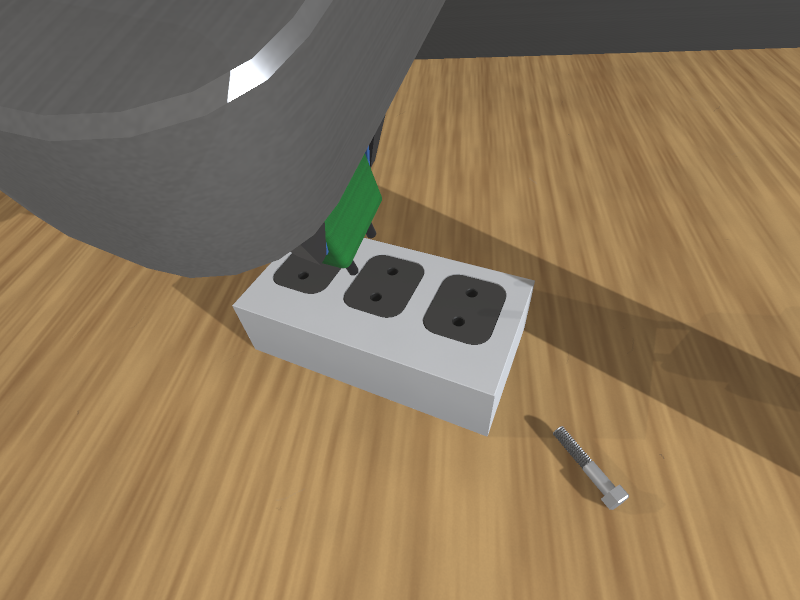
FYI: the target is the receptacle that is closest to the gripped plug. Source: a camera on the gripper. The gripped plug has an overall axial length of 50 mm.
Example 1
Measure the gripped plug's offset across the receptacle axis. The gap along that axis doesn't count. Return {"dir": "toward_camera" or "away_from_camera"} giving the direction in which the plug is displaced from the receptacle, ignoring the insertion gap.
{"dir": "toward_camera"}
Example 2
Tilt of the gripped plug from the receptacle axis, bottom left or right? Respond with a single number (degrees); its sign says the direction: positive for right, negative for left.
11
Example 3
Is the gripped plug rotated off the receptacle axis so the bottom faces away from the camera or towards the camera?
away
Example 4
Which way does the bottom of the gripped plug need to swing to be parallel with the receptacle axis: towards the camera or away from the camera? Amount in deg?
towards, 14°
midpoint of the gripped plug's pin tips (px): (363, 252)
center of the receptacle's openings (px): (384, 283)
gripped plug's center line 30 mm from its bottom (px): (339, 209)
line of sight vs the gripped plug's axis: 37°
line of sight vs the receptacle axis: 44°
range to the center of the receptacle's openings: 22.1 cm
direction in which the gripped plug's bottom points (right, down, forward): [0.21, 0.43, 0.88]
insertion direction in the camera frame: [0.07, 0.67, 0.74]
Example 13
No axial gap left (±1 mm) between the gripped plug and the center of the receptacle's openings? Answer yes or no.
no
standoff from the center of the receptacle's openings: 32.3 mm
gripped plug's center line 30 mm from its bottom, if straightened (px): (352, 193)
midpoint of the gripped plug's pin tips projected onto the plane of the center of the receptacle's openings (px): (371, 303)
